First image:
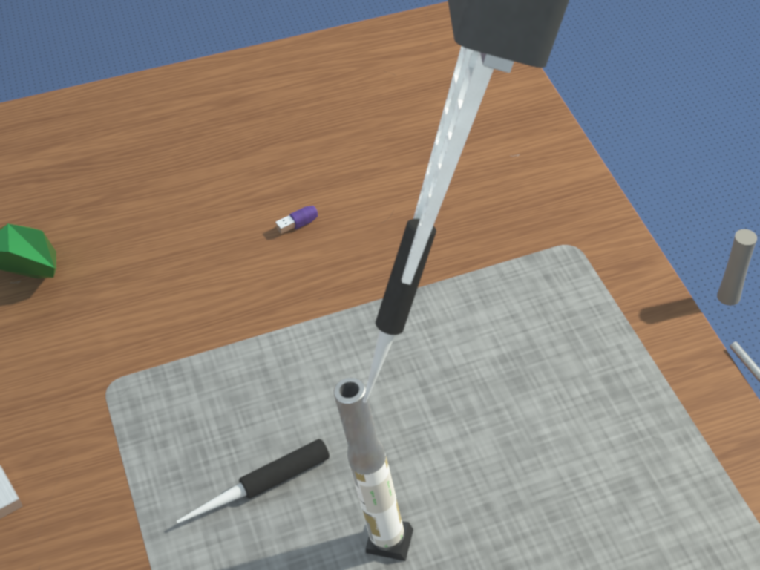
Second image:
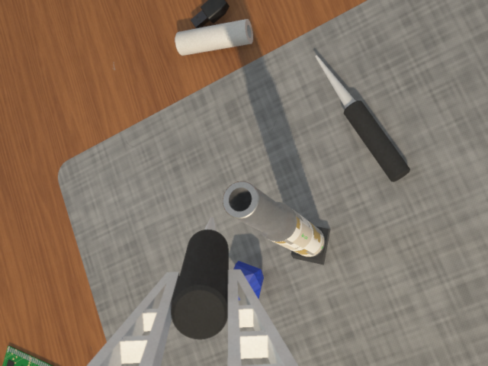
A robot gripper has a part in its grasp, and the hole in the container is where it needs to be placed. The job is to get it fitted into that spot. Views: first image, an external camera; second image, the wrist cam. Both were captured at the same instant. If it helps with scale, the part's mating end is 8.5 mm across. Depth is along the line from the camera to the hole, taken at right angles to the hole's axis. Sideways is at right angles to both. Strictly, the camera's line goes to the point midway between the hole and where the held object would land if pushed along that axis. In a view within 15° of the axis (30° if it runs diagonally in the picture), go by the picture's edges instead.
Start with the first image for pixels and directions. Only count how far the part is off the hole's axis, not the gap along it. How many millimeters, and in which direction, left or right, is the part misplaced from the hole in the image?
6 mm, right

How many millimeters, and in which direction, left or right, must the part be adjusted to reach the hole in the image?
6 mm, left

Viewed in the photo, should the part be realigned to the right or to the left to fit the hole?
Left

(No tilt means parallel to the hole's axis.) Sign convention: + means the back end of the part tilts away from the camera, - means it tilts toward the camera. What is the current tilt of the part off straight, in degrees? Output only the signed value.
+15

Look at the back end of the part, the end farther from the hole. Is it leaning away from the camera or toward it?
Away

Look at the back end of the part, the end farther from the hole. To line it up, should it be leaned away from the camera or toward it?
Toward it

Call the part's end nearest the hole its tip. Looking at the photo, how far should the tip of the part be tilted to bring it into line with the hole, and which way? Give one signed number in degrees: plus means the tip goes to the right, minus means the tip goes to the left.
27°

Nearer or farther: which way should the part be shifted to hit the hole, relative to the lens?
Farther
